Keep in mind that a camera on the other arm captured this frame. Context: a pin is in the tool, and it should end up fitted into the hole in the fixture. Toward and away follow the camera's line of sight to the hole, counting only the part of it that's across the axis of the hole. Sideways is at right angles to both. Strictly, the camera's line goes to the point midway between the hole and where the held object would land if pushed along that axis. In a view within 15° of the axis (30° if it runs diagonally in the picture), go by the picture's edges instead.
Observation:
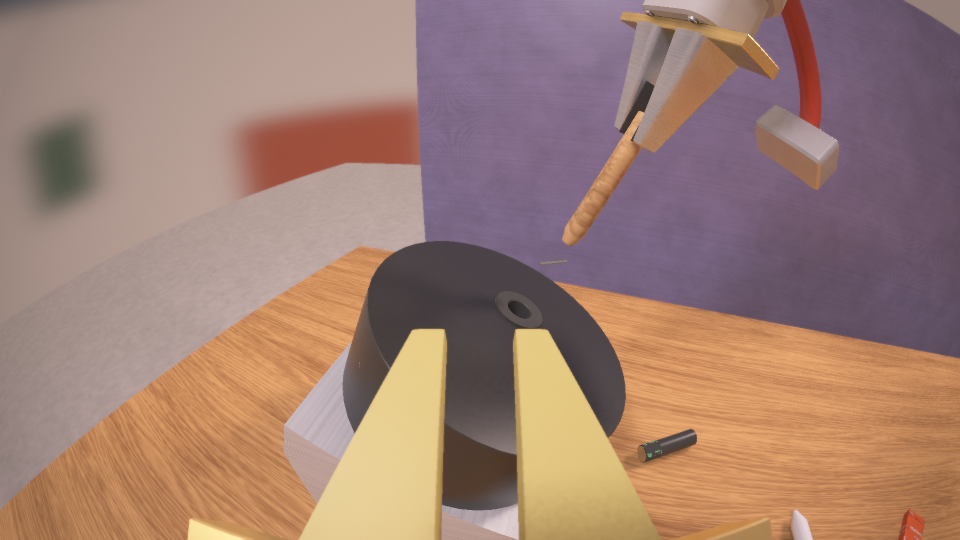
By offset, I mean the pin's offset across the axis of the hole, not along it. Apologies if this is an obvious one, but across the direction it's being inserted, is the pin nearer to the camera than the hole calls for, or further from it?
further
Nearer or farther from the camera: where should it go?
nearer
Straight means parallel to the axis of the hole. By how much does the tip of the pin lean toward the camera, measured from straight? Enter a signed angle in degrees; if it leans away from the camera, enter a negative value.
5°
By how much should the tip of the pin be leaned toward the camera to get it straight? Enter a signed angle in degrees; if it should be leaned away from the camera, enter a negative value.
-5°
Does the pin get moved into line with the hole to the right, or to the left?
left
